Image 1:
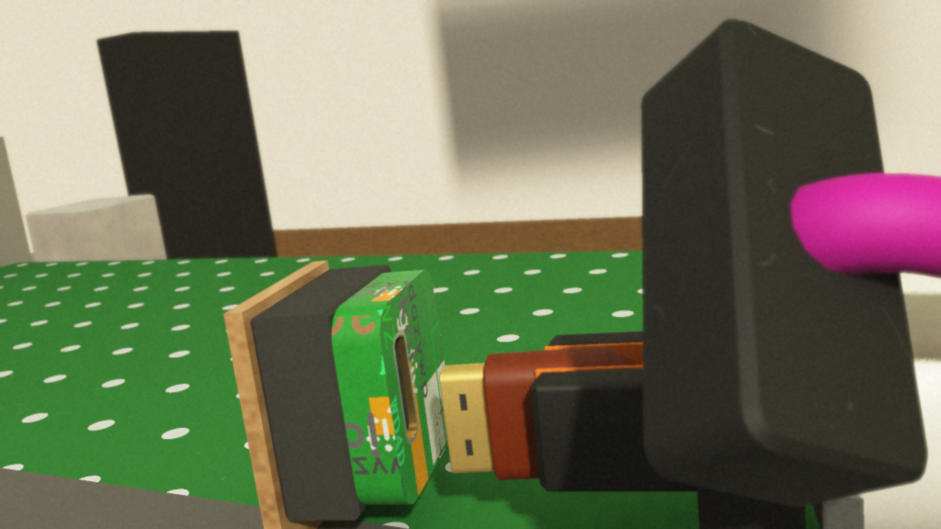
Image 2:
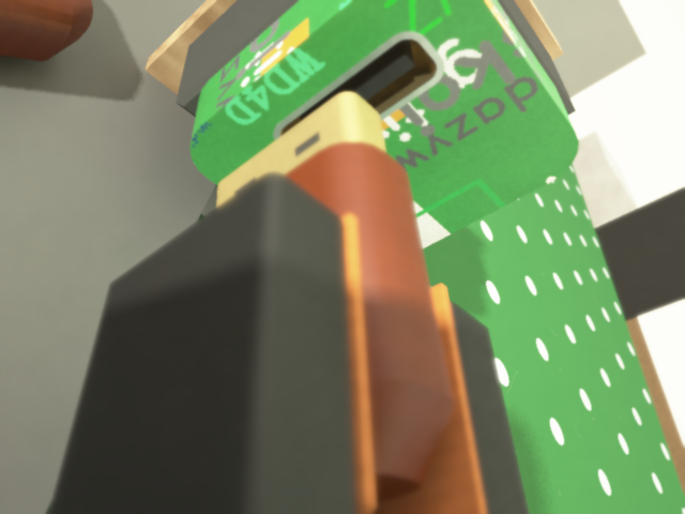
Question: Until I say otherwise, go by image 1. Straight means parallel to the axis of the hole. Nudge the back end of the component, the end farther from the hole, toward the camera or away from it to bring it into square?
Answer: Toward the camera
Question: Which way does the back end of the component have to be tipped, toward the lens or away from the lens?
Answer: Toward the lens
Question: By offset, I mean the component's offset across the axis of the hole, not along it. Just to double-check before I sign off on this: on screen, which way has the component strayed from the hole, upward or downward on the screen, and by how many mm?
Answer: Downward, 8 mm
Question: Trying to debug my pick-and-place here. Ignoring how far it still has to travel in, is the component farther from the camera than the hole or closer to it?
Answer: Closer
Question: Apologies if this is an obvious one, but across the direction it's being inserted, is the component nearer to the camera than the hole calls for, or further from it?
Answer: nearer
